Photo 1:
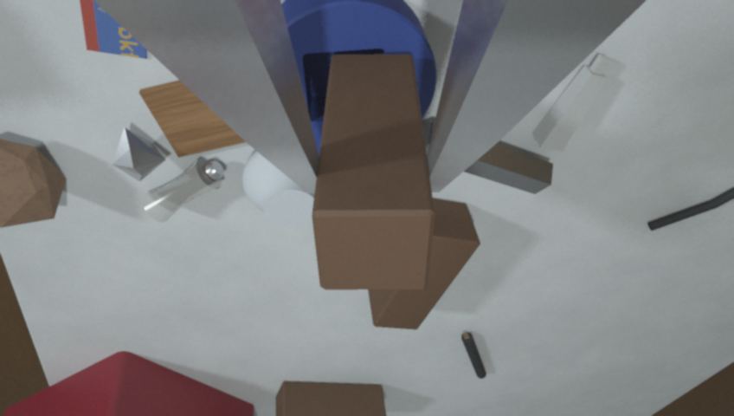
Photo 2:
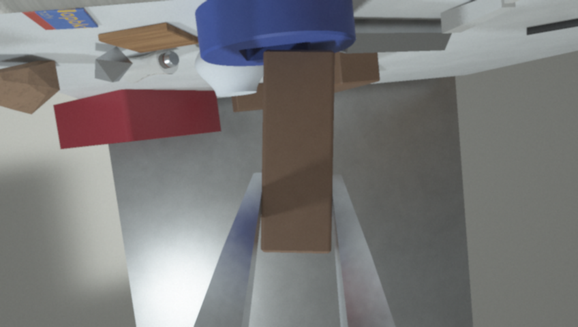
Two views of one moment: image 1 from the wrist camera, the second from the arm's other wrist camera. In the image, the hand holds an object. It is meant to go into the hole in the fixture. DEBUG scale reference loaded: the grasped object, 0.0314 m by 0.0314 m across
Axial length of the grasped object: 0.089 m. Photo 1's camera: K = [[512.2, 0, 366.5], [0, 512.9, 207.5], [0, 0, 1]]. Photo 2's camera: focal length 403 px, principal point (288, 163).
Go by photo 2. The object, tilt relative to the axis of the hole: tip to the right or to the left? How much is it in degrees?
right, 7°

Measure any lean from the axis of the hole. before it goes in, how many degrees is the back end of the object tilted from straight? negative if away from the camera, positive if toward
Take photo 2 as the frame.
+4°

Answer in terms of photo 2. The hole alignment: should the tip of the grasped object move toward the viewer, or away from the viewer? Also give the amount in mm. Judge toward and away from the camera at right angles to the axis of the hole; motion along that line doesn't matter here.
0 mm
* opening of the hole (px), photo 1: (345, 86)
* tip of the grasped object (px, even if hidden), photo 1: (372, 90)
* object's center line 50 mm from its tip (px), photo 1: (372, 166)
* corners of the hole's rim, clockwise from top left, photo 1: (301, 53), (385, 47), (384, 116), (309, 122)
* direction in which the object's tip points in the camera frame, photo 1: [0.00, -0.67, 0.74]
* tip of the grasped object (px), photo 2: (299, 57)
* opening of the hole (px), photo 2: (276, 52)
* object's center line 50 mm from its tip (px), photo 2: (297, 163)
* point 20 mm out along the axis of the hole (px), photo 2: (281, 94)
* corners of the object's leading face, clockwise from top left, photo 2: (266, 49), (332, 50), (327, 65), (270, 64)
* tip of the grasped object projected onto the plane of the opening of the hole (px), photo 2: (298, 49)
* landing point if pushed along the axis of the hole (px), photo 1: (371, 84)

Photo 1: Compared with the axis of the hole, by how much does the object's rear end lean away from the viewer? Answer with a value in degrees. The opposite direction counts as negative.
-5

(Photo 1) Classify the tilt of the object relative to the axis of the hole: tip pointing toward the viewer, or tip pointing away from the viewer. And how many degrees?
away, 5°
